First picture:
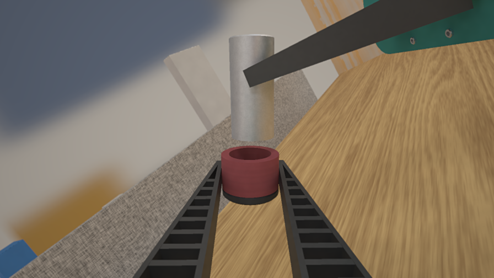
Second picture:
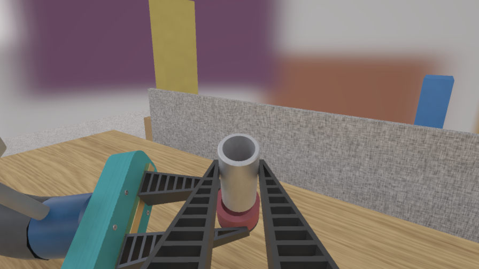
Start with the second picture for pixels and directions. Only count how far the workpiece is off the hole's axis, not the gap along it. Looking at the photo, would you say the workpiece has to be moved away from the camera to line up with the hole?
Yes

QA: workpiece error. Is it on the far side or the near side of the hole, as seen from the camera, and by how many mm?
Near side, 2.0 mm

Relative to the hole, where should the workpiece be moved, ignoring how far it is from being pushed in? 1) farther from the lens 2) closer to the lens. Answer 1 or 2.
1

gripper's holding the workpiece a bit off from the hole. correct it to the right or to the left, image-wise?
to the left
